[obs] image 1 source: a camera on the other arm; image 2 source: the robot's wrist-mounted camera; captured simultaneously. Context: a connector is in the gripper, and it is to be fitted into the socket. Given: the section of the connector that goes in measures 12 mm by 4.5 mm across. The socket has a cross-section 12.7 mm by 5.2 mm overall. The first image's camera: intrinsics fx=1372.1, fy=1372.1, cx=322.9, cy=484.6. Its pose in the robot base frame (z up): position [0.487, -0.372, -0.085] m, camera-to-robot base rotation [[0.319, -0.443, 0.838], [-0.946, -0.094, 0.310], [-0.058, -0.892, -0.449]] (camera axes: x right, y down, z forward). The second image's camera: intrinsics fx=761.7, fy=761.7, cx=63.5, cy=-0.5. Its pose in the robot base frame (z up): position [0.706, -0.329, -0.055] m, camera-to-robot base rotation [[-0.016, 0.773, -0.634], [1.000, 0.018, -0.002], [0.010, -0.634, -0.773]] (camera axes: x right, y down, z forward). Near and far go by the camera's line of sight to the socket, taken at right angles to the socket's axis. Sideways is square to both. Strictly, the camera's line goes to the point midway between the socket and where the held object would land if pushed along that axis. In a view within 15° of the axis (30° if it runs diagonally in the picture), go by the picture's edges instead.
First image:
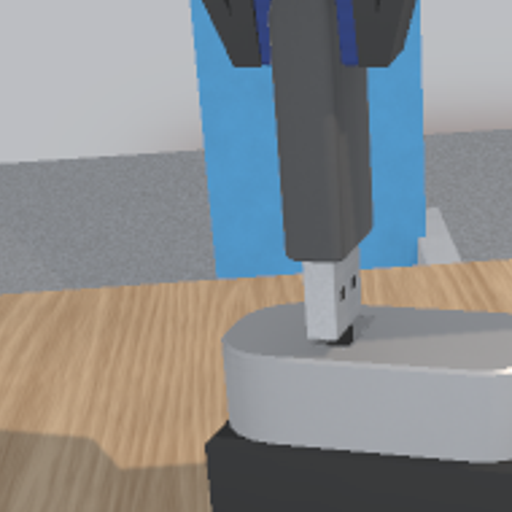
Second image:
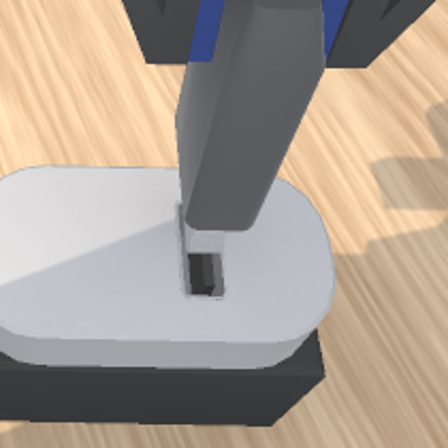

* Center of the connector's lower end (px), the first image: (335, 325)
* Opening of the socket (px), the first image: (344, 330)
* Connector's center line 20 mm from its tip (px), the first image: (327, 187)
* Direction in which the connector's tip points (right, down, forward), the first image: [0.06, 0.88, 0.46]
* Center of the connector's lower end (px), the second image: (198, 210)
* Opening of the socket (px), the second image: (200, 247)
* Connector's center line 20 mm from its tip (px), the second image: (222, 135)
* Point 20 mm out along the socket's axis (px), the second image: (226, 181)
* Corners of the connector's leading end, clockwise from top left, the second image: (178, 170), (210, 170), (220, 254), (186, 253)
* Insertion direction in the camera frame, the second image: [-0.01, 0.63, 0.77]
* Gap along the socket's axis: 2 mm
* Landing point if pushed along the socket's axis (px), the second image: (196, 217)
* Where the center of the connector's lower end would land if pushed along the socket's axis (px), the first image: (336, 340)

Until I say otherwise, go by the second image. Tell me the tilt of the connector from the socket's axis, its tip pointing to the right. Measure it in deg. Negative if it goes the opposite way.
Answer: 1

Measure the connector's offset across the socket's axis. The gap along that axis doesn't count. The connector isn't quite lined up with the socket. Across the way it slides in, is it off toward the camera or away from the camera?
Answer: away

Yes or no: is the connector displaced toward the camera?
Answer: No

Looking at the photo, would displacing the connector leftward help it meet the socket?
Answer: No

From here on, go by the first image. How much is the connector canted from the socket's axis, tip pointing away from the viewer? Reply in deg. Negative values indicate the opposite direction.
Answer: 1
